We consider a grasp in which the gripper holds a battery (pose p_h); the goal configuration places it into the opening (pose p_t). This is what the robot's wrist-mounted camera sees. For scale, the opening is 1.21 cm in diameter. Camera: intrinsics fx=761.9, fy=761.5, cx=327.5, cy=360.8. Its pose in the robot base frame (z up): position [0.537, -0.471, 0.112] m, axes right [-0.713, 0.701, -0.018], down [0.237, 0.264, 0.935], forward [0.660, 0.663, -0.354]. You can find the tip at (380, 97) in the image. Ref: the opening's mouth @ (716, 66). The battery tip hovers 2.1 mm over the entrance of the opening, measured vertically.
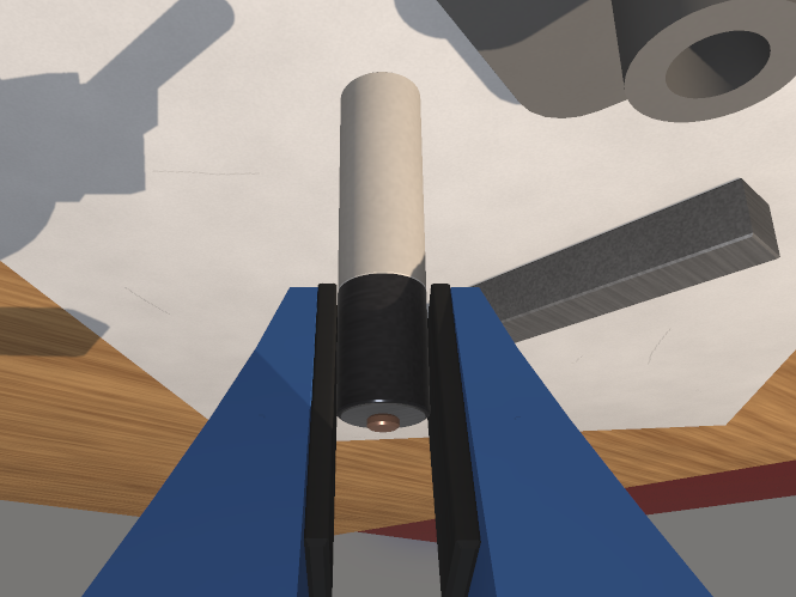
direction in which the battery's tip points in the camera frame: [0.02, -0.94, 0.35]
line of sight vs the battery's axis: 50°
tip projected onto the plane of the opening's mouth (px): (380, 85)
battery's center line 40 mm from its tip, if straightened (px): (382, 383)
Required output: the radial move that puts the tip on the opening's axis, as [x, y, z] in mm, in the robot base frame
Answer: [-33.4, 26.8, 0.0]
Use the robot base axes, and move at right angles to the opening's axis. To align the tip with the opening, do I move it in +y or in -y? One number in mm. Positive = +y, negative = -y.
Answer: 26.8
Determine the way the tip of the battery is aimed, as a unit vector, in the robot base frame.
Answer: [0.00, 0.00, -1.00]
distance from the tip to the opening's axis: 42.8 mm
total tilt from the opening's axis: 0°
